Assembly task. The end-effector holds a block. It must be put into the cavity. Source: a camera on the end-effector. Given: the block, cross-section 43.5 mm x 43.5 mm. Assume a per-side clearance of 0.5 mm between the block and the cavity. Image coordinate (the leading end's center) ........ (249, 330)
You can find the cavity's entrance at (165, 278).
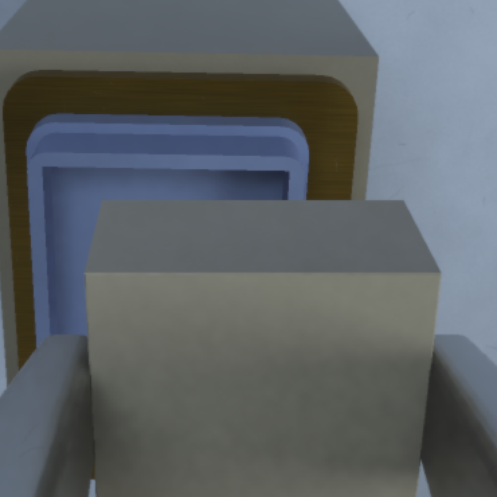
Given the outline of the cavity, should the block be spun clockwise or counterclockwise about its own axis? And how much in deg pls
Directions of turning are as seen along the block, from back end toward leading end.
Clockwise, 1 deg
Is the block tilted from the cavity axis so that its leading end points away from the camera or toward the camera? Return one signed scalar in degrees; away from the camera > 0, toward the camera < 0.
0
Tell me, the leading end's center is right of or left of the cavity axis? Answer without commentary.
Right
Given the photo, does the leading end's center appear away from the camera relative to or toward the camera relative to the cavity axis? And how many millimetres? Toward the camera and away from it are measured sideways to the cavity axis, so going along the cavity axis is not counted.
Toward, 7.9 mm
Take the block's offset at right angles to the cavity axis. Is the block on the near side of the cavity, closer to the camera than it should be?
Yes
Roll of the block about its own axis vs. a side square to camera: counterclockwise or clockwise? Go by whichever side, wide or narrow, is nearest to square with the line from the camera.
Clockwise
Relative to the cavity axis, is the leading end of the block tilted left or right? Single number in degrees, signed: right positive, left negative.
0
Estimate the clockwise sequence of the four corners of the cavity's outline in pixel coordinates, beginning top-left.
(42, 166), (289, 171), (277, 380), (52, 376)
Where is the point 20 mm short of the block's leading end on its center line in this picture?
(257, 409)
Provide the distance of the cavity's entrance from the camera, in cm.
17.6 cm
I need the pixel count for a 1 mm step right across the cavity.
5.3
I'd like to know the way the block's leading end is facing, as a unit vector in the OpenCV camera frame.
[0.00, -0.38, 0.93]
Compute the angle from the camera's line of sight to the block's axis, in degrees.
31 deg
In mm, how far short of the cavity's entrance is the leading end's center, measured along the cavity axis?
32.0 mm
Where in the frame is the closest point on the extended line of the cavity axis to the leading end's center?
(158, 375)
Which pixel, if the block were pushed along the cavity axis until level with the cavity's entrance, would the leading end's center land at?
(240, 239)
